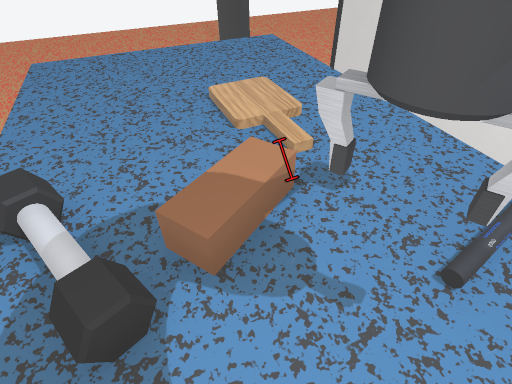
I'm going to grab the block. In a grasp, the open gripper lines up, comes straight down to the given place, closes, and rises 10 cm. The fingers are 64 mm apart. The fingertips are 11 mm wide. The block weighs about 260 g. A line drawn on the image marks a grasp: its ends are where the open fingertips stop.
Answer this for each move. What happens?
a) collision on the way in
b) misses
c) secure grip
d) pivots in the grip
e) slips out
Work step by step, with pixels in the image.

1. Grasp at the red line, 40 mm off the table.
Open fingertips: (279, 140) and (292, 178)
Way in: clear.
The fingers overlap it by 3 mm from their tips.
They meet a corner or a slope.
That's too steep for friction to hold.
Answer: e
